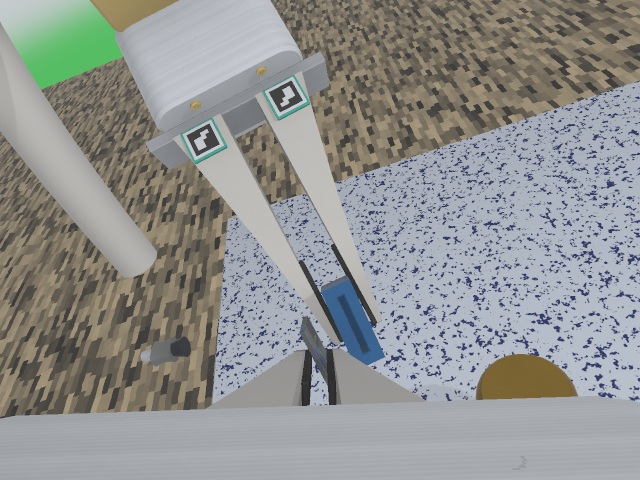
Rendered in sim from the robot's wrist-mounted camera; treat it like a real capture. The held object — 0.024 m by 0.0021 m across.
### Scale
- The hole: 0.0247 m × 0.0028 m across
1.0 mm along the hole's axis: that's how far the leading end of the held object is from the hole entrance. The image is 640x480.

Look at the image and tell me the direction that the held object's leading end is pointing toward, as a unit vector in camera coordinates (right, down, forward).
[-0.01, 0.00, 1.00]

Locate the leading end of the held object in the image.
[319, 343]

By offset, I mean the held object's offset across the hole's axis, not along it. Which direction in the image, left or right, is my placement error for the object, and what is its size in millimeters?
Left, 13.7 mm

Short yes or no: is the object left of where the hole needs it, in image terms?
Yes

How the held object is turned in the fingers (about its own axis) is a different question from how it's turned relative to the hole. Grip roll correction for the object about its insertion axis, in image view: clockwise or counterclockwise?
clockwise

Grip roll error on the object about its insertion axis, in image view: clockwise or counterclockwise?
counterclockwise

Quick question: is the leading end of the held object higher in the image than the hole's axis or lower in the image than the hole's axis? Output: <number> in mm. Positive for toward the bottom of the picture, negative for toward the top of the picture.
7.2

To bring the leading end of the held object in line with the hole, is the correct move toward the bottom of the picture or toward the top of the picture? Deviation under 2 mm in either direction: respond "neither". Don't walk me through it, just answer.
up

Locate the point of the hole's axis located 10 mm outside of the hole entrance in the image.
[354, 329]

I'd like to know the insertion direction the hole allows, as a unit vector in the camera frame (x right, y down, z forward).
[-0.01, 0.00, 1.00]

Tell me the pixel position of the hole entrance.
[353, 324]

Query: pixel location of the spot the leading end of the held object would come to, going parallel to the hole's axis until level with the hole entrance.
[319, 342]

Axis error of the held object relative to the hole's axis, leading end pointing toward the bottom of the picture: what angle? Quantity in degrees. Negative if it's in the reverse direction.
0.0

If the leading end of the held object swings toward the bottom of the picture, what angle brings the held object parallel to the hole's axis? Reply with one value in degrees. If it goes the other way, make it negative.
0.0

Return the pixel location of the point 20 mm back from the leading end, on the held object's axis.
[319, 354]
